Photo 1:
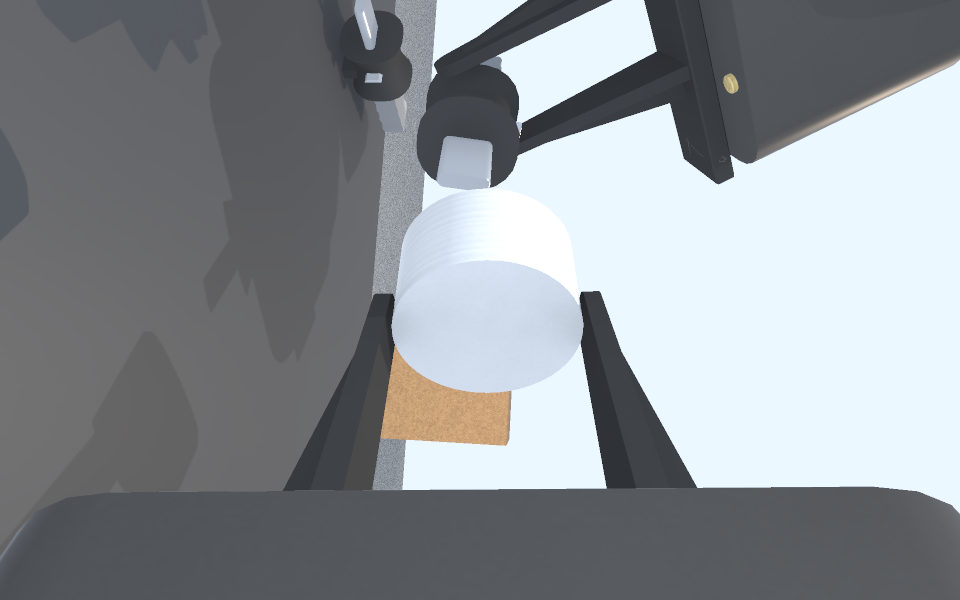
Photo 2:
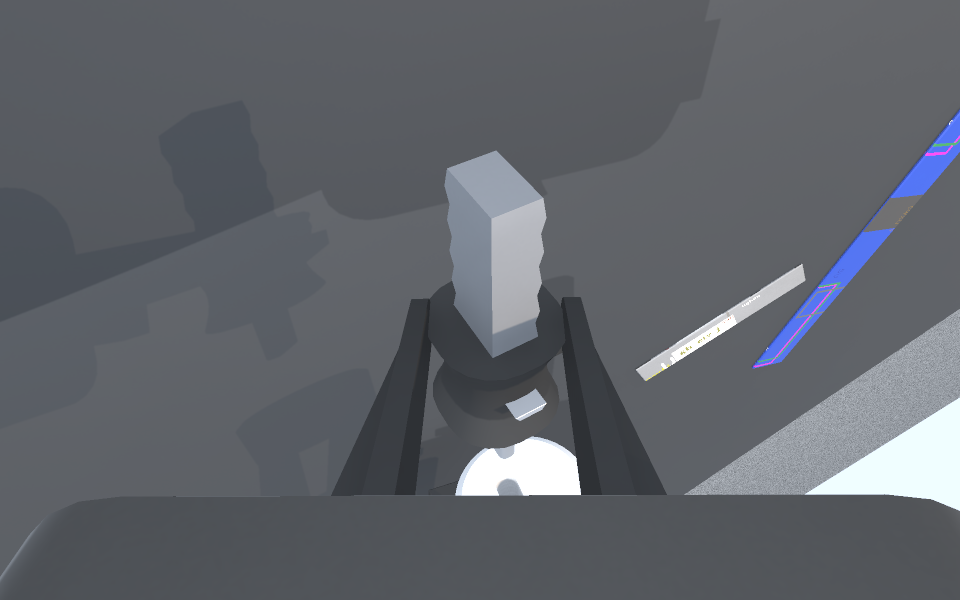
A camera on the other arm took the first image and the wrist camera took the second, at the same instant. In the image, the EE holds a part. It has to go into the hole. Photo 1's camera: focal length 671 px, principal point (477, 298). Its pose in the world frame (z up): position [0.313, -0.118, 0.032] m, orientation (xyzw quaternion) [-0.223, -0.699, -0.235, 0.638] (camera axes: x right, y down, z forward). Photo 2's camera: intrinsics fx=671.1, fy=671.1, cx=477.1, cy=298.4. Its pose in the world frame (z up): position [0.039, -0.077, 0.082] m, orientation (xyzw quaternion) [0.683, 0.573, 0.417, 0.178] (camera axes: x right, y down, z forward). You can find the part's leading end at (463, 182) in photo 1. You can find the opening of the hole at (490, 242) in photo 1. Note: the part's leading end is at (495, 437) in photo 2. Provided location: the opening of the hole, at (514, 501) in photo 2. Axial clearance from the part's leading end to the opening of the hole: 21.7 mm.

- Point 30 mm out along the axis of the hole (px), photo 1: (489, 162)
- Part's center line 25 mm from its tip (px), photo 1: (469, 134)
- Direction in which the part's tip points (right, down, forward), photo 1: [-0.04, 0.62, -0.78]
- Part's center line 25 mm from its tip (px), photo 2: (495, 374)
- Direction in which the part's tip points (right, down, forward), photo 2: [0.02, 0.66, 0.75]
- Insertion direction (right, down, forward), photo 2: [0.12, 0.66, 0.74]
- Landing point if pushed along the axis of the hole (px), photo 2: (504, 481)
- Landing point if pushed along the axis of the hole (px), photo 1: (461, 242)
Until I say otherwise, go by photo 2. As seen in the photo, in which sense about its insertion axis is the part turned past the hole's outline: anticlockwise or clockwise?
anticlockwise
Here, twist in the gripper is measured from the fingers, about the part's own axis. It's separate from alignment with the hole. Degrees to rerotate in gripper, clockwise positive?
+30°
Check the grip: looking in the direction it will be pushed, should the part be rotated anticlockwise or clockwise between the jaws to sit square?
It should be rotated clockwise between the jaws.
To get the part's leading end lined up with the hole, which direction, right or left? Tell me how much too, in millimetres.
1 mm right
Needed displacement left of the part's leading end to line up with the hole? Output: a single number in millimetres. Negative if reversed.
-1
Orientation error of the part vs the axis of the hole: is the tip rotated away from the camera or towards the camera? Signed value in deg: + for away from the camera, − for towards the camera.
1
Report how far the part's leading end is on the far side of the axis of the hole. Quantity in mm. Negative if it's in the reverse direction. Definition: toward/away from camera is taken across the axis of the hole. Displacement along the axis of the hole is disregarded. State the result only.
6
